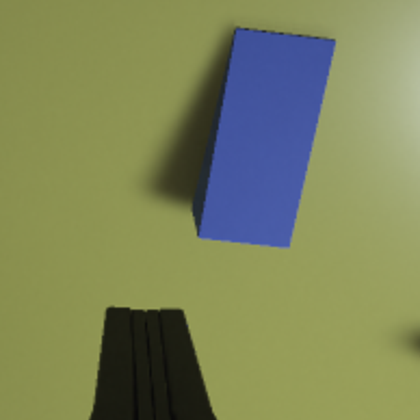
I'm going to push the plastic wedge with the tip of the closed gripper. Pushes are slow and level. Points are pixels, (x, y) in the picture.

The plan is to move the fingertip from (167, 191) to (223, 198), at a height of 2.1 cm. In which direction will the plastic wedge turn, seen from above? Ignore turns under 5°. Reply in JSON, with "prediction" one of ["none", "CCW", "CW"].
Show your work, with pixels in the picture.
In the picture, it goes mostly right.
The center of mass is at (254, 163). Projected to the push's height, it's at (259, 173).
The push's line passes below the center of mass.
Pushing right, below the center of mass, turns it counterclockwise.
Answer: {"prediction": "CCW"}
